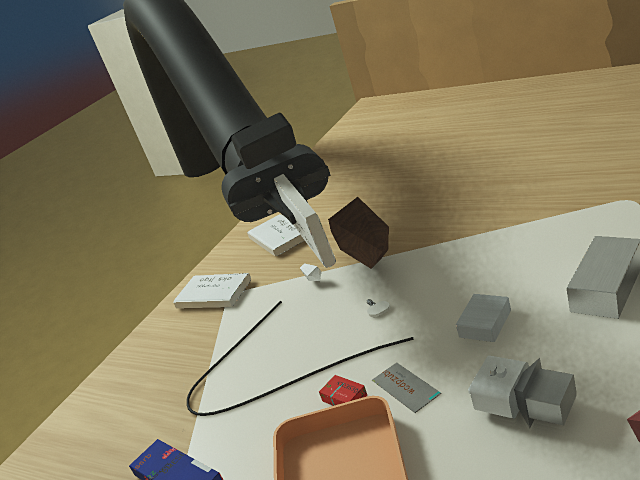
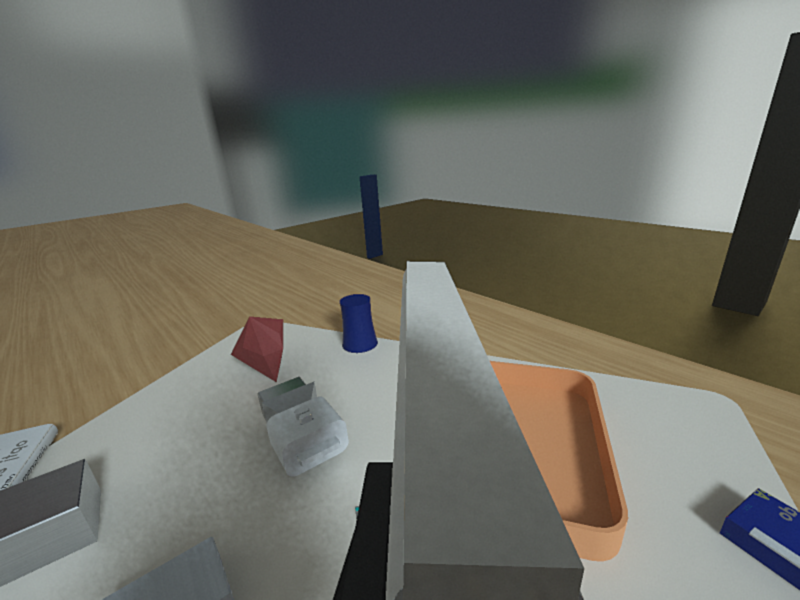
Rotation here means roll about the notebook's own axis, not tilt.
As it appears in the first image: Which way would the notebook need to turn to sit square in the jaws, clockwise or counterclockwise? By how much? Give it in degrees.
clockwise, 4°
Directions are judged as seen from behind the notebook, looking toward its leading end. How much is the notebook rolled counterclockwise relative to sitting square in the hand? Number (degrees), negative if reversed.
-4
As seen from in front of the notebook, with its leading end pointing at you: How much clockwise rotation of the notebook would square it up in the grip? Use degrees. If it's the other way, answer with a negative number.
4
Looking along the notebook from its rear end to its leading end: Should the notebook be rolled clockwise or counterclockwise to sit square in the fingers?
counterclockwise
